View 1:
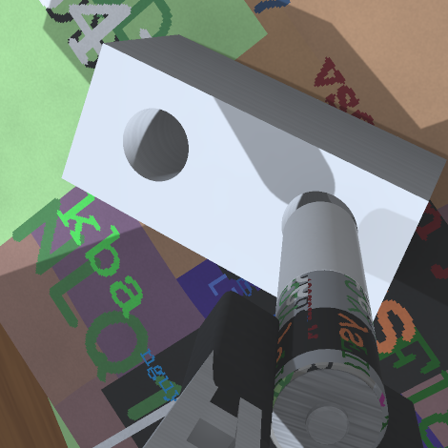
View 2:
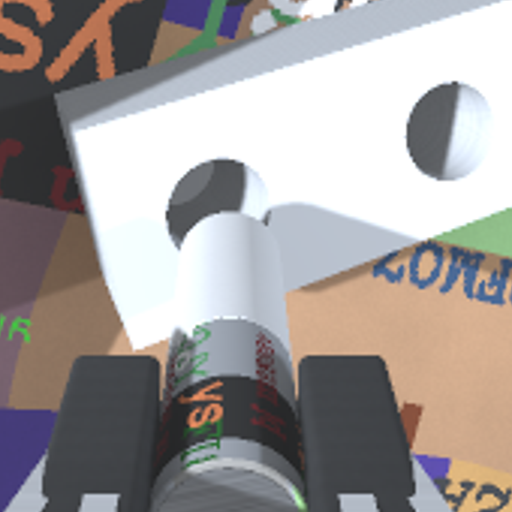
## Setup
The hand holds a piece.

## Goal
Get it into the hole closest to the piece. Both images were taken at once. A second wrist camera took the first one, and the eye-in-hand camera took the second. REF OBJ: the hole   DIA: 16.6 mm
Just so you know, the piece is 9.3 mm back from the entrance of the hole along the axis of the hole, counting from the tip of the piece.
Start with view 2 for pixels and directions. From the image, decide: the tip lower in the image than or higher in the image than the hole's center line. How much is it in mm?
3.8 mm lower
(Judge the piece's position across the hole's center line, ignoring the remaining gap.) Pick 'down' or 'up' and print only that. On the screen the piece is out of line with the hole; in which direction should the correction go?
up
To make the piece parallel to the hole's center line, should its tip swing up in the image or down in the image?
down
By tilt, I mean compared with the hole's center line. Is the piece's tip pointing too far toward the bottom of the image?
No
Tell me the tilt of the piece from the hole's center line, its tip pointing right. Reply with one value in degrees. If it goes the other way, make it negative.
16
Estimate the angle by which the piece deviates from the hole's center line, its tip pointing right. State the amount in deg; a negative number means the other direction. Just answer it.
16
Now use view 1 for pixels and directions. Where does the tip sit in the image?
[320, 236]
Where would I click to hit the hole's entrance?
[319, 230]
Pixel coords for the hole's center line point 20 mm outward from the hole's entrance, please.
[286, 268]
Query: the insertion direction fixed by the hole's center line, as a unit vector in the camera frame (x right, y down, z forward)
[0.30, -0.13, 0.95]
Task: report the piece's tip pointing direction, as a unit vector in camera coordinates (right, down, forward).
[-0.01, -0.19, 0.98]
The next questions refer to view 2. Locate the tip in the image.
[229, 257]
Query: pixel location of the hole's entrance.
[219, 212]
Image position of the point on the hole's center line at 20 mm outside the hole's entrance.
[261, 256]
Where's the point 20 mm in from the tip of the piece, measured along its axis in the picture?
[229, 337]
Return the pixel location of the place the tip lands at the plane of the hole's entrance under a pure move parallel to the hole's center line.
[212, 237]
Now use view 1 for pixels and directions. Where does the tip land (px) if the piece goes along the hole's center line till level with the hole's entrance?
[333, 220]
